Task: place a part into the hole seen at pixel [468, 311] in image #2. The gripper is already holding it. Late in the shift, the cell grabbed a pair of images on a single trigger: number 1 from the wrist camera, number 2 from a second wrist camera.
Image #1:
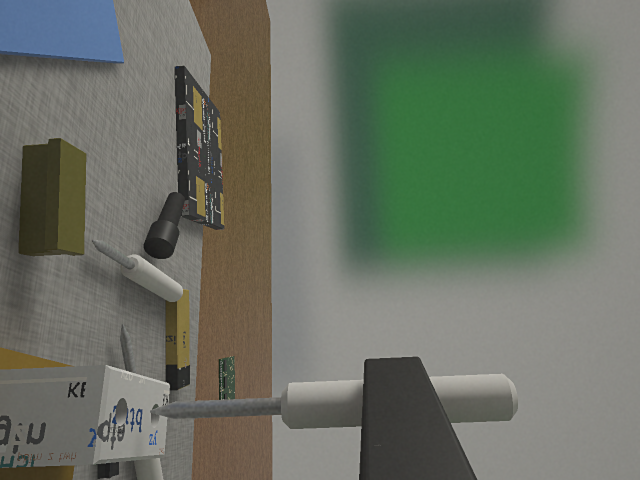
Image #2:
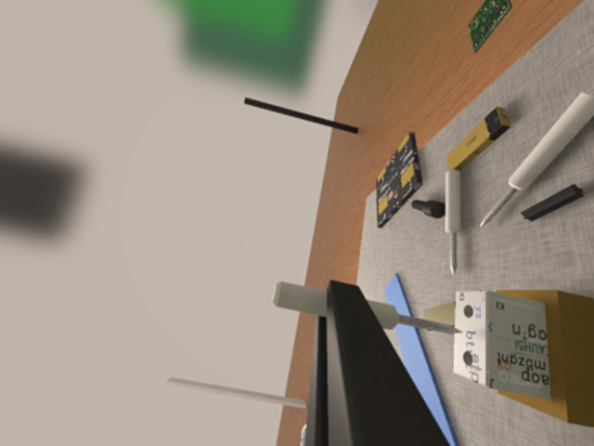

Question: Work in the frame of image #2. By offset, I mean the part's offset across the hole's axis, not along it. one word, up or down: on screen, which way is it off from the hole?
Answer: down
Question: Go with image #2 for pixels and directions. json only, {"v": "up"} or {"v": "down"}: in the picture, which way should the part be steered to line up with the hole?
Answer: {"v": "up"}
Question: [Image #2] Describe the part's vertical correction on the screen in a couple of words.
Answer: Move it up
